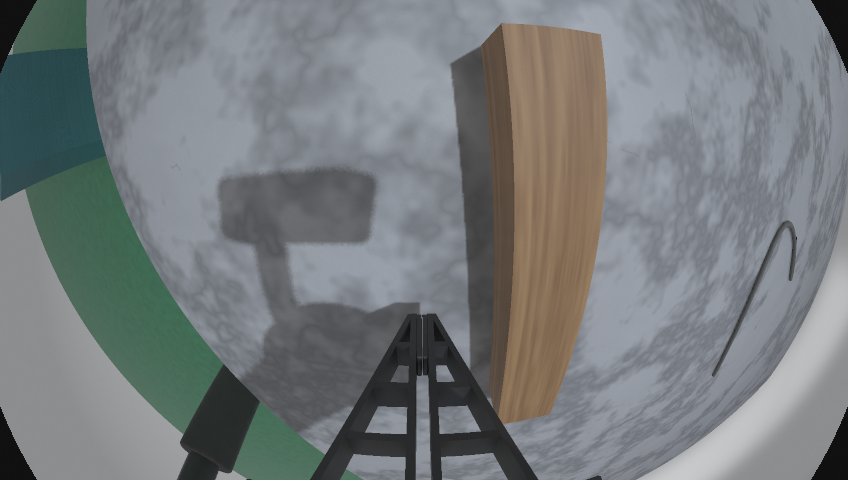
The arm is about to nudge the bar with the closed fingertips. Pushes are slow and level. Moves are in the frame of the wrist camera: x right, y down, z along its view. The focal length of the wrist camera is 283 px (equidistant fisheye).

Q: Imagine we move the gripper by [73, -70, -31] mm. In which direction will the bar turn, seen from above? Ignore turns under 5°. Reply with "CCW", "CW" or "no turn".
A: CW
